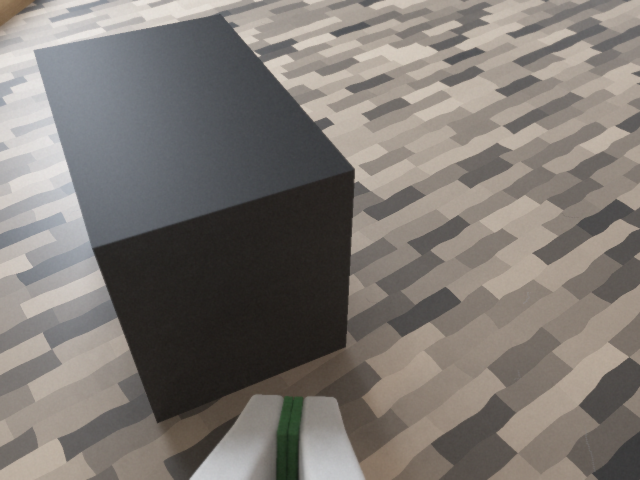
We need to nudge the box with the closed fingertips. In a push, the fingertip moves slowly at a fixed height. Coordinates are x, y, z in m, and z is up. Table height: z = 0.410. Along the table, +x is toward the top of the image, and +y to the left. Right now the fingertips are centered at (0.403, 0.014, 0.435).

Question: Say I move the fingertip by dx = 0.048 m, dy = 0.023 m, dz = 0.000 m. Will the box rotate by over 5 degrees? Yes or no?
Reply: No

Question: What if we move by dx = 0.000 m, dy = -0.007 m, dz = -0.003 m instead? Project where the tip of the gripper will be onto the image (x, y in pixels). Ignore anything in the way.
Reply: (319, 437)
